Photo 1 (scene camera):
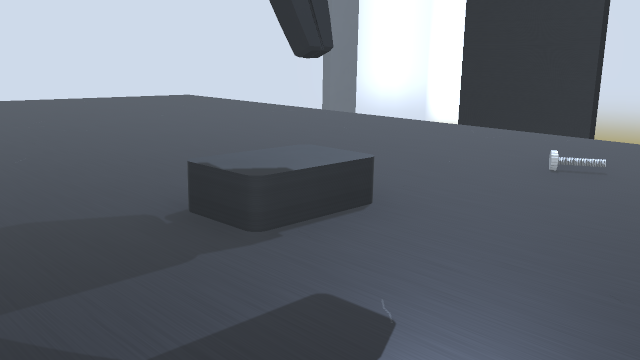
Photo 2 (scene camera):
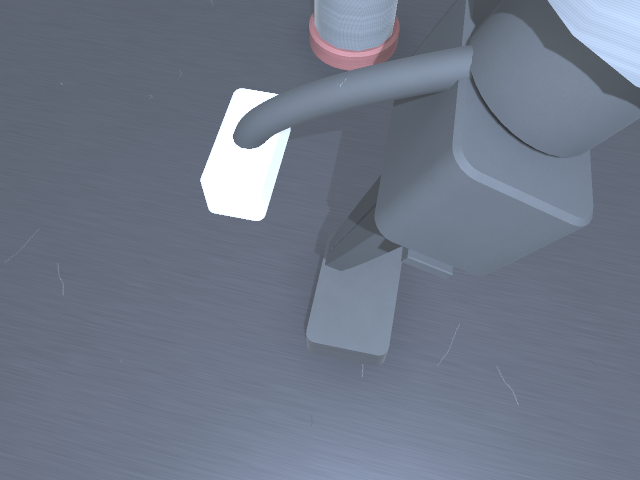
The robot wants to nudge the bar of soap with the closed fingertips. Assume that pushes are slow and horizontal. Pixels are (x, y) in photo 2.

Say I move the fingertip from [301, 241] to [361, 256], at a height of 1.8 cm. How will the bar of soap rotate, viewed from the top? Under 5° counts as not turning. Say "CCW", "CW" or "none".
CW
